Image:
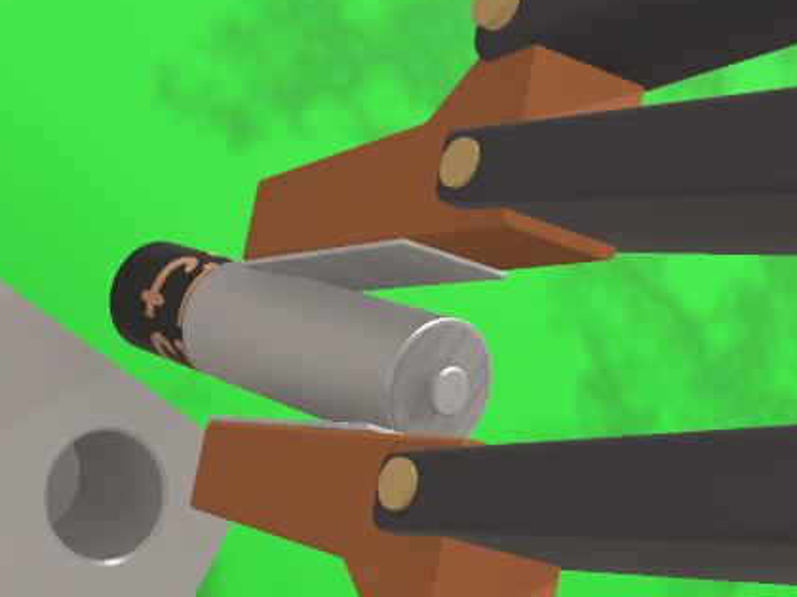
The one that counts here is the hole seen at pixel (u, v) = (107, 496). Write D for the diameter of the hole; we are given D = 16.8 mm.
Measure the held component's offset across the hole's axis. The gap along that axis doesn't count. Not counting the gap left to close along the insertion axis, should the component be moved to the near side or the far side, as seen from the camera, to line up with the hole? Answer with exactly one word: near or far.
near
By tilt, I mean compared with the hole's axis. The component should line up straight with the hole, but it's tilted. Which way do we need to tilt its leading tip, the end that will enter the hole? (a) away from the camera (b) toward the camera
a
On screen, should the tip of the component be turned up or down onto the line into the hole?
down
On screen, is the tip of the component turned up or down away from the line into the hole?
up
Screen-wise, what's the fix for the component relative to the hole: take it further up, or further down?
Take it further down on the screen.
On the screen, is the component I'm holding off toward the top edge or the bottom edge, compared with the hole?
top
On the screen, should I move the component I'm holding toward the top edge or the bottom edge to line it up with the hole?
bottom
